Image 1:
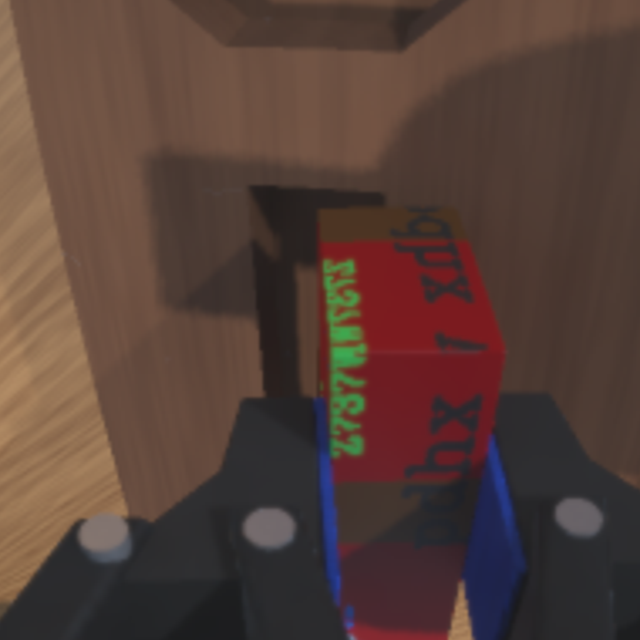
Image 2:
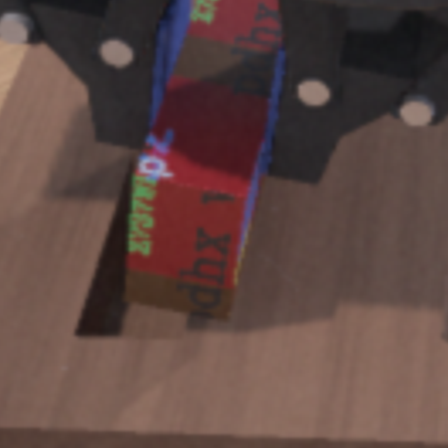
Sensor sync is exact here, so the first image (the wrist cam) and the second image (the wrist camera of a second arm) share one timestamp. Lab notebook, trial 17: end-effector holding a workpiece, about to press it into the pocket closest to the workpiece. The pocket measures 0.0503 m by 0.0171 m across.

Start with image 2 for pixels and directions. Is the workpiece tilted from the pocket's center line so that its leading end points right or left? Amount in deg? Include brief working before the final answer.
Leading end at x=209, y=199
20 mm back along its center line: x=221, y=110
If it were straight, that would be at x=193, y=108
The difference has a component of 27.1 px right
At about 6.44 px/mm, that's 27.1 / 6.44 = 4.2 mm
Its tail end leans asin(4.2 / 20) = 12° that way, so its leading end points left
Final answer: left, 12°
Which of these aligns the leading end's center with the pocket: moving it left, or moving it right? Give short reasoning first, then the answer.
Leading end at x=209, y=199, pocket at x=161, y=221
Gap along the axis ≈ 4.5 mm
Pushed straight in, it lands at x=213, y=218
Its miss has a component of 51.4 px right
Scale that way ≈ 6.08 px/mm
Offset = 51.4 / 6.08 = 8.5 mm
Final answer: left
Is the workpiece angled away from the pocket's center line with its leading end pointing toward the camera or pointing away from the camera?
away
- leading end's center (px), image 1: x=378, y=370
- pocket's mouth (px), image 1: x=319, y=349
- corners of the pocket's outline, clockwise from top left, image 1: x=246, y=184, x=386, y=193, x=376, y=480, x=270, y=468
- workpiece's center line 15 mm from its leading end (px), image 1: x=390, y=449
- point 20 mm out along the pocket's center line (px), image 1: x=291, y=450
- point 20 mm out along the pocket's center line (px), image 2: x=142, y=132
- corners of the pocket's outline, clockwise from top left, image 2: x=144, y=119, x=237, y=121, x=181, y=340, x=73, y=336
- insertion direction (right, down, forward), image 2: [0.04, 0.78, 0.63]
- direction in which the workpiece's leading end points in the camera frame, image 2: [-0.18, 0.76, 0.62]
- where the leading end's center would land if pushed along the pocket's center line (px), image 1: x=382, y=350
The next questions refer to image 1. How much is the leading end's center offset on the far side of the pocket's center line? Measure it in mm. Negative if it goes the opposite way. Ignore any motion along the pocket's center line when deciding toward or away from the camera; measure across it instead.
-2.4
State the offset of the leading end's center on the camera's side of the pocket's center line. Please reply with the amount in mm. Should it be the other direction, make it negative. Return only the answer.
2.4
